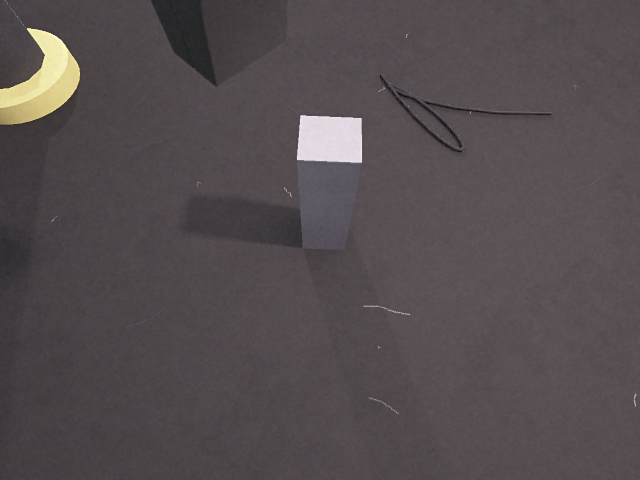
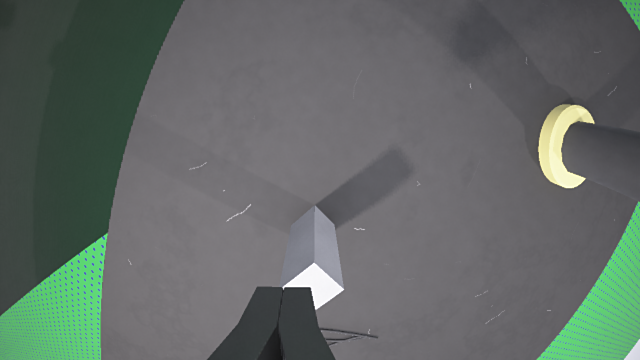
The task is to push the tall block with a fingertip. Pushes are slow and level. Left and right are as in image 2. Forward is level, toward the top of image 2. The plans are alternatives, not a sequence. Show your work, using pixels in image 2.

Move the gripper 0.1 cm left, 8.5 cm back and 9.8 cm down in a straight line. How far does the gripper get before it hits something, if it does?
Path of the gripper's tip: (286, 315) to (303, 315)
Height above the table: 17.3 cm to 7.5 cm
After 9.9 cm, a finger hits the tall block at (300, 308).
Answer: About 9.9 cm

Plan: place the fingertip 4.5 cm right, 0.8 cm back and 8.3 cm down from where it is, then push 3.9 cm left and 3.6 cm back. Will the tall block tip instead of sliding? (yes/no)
Center of mass: (312, 251)
Path: (378, 229) to (311, 282)
The push is 9.0 cm up, and the edge of the base is 1.4 cm past the center of mass.
Tipping takes table friction over about 0.2, and most tables have more.
Answer: yes

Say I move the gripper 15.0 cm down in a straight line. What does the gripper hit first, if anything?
Path of the gripper's tip: (286, 315) to (304, 184)
Height above the table: 17.3 cm to 2.3 cm
Nothing is in the way.
Answer: Nothing
